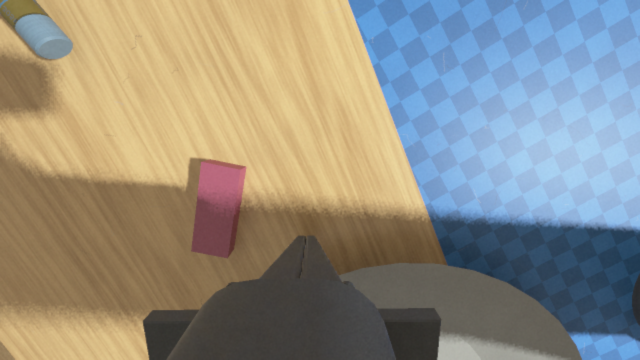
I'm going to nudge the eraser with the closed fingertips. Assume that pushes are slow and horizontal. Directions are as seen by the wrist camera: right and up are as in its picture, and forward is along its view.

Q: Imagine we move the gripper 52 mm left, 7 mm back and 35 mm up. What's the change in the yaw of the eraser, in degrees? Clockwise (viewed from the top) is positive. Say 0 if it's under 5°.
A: -37

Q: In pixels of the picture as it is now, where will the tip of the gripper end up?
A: (216, 183)

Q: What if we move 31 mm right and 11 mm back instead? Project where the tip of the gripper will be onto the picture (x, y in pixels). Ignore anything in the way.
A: (360, 244)
